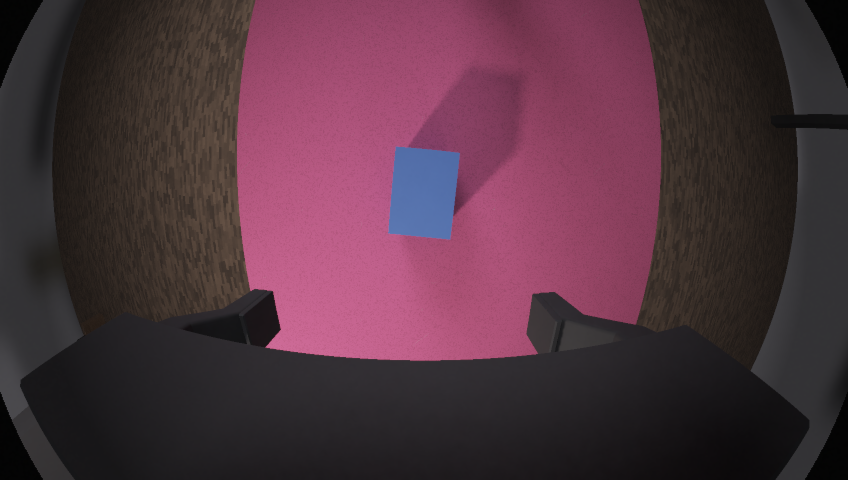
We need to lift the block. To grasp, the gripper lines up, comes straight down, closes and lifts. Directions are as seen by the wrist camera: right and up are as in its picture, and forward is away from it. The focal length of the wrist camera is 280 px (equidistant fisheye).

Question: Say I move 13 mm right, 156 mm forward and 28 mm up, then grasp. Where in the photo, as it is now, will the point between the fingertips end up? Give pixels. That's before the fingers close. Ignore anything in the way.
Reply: (427, 240)

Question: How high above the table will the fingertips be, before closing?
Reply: 38 mm

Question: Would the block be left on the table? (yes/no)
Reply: yes
